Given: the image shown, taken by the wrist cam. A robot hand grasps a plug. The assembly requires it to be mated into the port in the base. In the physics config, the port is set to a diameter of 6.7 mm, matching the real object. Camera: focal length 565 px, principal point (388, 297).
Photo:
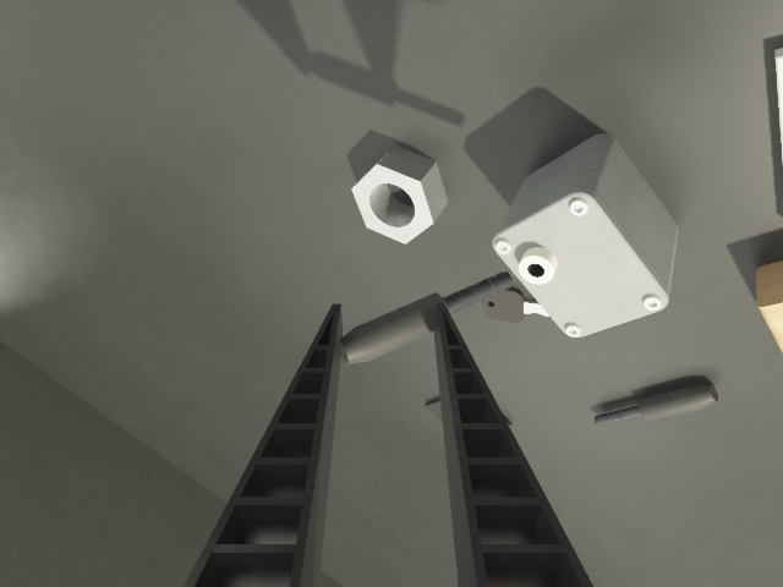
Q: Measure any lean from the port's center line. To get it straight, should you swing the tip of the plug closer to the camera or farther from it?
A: farther

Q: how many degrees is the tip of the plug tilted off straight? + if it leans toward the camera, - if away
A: +8°

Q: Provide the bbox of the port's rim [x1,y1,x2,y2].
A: [527, 263, 544, 277]

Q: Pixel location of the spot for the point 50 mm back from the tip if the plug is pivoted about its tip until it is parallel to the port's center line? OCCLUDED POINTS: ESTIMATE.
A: (463, 376)

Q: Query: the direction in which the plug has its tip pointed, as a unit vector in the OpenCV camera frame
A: [0.86, -0.37, 0.35]

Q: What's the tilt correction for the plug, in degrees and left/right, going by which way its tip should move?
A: 34° left

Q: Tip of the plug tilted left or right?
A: Right

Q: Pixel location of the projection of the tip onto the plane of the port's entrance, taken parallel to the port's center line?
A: (521, 251)

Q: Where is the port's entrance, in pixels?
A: (536, 270)

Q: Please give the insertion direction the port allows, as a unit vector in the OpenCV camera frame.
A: [0.42, -0.62, 0.67]

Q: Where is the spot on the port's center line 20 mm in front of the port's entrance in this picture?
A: (522, 302)

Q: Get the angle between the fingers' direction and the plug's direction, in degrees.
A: 60°

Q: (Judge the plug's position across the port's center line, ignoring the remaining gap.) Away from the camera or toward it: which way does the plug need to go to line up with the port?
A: away

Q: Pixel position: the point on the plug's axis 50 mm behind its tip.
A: (390, 331)
